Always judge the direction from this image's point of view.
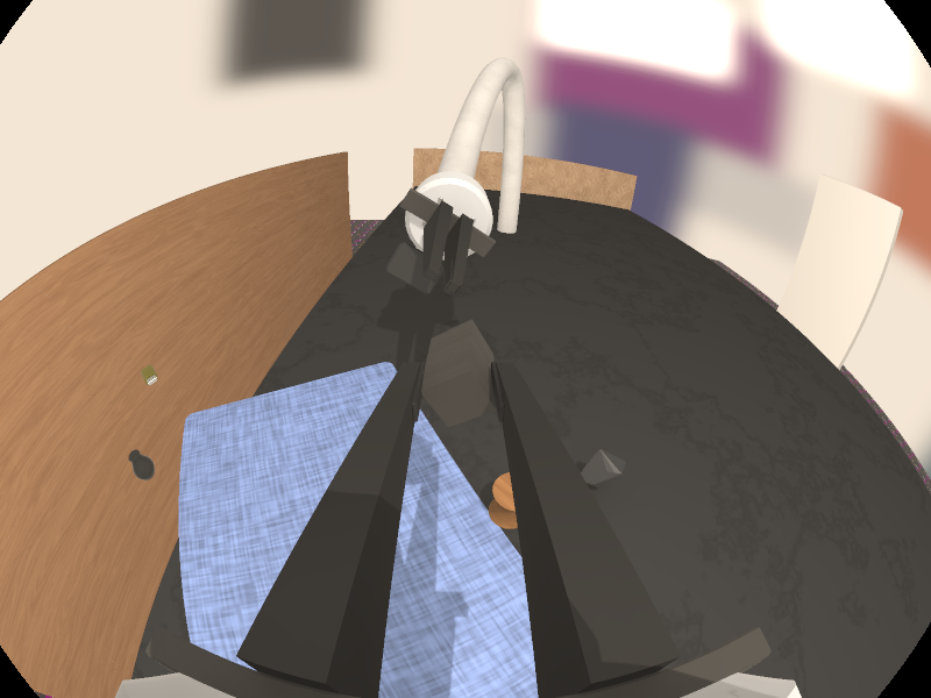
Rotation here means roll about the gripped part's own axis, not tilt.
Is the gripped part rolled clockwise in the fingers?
No
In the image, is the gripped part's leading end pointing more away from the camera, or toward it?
Away
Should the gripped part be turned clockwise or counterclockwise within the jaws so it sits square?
Clockwise
